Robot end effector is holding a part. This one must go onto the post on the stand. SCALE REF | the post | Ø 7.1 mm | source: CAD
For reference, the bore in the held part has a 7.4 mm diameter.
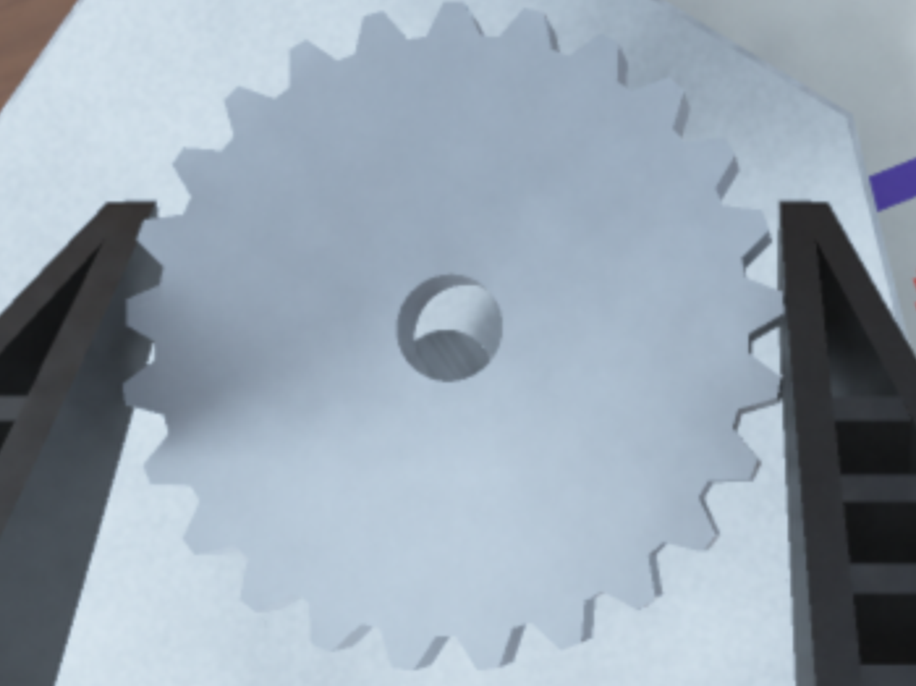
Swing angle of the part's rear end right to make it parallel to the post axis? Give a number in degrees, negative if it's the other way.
3
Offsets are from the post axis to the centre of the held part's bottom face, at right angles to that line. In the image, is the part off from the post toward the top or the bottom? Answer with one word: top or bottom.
top
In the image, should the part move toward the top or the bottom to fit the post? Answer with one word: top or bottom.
bottom
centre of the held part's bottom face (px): (465, 336)
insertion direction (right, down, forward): [0.02, 0.20, 0.98]
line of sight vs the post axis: 8 deg
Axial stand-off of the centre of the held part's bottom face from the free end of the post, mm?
Can't tell exactly when looking along the axis: about 0 to 11 mm. A look from the side would help.
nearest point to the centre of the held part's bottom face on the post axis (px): (432, 369)
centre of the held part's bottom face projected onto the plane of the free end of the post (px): (476, 345)
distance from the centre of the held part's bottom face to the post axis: 3.3 mm
